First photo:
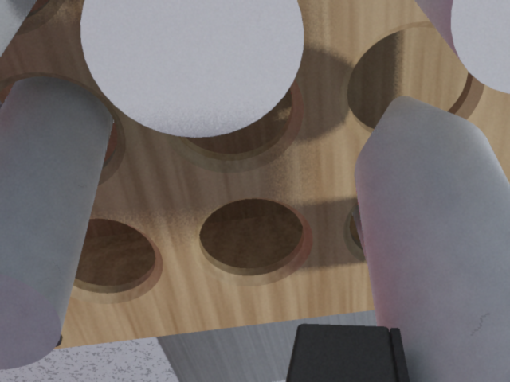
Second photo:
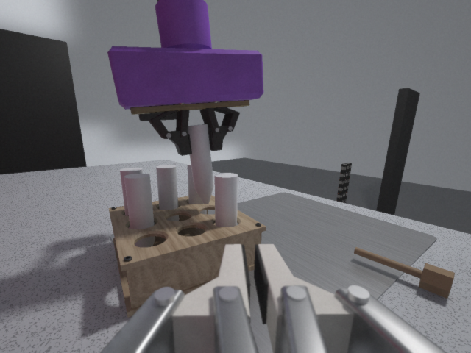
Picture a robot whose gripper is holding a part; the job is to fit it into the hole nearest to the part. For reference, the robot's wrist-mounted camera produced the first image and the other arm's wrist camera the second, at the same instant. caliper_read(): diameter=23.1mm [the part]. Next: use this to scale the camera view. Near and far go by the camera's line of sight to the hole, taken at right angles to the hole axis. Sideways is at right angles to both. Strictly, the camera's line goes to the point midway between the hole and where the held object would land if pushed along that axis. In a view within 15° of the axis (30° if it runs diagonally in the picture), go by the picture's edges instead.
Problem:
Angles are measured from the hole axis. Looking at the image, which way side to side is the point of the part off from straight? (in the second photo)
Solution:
Right
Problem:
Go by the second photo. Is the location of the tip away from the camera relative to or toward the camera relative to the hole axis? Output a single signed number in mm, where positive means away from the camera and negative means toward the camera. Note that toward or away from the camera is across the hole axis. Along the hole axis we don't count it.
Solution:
-0.7
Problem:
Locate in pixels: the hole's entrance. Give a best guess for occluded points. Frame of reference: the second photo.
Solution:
(210, 209)
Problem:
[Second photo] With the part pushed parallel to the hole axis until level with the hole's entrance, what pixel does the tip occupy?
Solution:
(206, 209)
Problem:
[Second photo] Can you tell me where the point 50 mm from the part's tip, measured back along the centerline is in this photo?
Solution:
(201, 161)
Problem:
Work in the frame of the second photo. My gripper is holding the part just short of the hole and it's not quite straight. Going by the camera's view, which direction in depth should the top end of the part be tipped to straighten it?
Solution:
Away from the camera
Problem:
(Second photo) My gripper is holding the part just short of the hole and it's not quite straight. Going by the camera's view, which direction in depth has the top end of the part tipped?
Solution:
Toward the camera
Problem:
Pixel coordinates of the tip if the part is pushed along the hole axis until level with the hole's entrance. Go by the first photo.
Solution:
(393, 89)
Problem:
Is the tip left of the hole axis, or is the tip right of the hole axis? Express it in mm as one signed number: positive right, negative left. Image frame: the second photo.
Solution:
-4.2
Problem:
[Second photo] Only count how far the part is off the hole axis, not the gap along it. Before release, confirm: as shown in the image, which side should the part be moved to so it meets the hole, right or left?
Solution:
Right
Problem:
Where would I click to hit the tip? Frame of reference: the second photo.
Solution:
(206, 203)
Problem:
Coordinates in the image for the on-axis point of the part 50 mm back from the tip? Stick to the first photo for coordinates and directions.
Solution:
(463, 302)
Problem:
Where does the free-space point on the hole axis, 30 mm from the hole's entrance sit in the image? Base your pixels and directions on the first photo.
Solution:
(460, 177)
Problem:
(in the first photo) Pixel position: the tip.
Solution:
(402, 108)
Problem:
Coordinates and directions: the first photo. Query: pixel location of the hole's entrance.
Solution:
(412, 91)
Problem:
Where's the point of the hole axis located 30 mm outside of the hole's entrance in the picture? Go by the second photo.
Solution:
(209, 185)
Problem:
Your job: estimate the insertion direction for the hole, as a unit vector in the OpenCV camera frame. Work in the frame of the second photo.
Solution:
[-0.01, 0.97, 0.26]
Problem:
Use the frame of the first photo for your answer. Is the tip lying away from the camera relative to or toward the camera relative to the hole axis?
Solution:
toward
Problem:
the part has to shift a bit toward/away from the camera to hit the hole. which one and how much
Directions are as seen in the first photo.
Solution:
away, 2.8 mm
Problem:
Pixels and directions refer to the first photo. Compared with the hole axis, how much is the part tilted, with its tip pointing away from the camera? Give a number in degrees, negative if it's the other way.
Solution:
3.1
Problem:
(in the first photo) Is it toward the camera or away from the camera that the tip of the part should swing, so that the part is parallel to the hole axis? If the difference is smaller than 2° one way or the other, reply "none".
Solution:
toward
